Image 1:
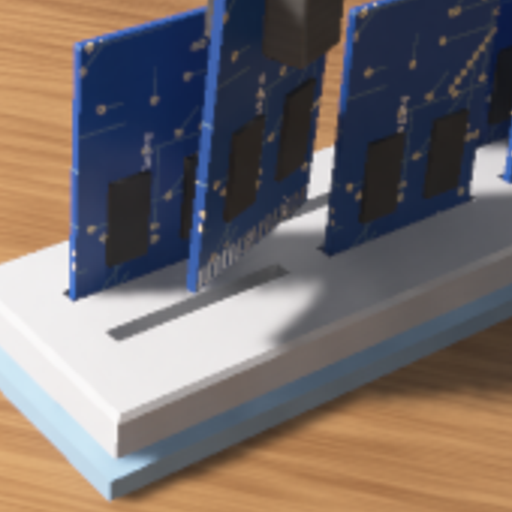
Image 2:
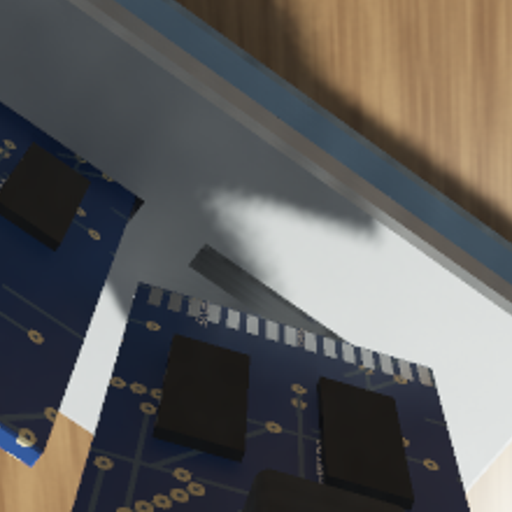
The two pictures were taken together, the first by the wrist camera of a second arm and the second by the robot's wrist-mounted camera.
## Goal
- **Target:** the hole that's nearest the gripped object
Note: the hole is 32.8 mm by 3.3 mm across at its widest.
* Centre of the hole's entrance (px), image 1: x=200, y=301
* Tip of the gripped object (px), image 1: x=248, y=244
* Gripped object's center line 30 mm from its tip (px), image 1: x=269, y=70
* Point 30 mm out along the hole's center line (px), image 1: x=211, y=130
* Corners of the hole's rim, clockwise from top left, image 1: x=104, y=331, x=276, y=263, x=290, y=273, x=117, y=342
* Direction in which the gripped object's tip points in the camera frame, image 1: [-0.07, 0.86, 0.50]
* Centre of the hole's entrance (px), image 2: x=315, y=336
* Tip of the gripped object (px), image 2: x=284, y=331
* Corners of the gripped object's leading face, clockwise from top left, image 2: x=139, y=280, x=431, y=367, x=426, y=380, x=134, y=295
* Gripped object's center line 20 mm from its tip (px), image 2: x=285, y=450
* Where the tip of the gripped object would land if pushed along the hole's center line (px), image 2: x=284, y=286
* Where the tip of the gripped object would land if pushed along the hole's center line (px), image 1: x=244, y=297
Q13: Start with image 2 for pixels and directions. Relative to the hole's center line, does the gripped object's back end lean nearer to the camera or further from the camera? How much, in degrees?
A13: Nearer, 2 degrees
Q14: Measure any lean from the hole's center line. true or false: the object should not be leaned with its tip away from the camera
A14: true
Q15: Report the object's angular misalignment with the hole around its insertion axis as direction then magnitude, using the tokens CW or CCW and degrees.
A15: CCW 19
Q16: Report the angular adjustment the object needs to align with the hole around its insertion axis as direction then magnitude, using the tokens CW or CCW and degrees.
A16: CW 19
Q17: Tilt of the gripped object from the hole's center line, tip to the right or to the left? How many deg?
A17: Left, 1 degree
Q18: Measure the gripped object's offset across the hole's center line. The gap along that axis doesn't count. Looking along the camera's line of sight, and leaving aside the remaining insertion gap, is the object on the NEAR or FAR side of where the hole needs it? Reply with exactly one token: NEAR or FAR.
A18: NEAR
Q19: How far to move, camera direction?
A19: 6.1 mm away from the camera.
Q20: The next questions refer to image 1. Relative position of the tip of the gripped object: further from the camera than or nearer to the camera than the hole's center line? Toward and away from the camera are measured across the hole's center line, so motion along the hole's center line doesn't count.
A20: Further
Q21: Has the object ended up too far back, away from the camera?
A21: Yes
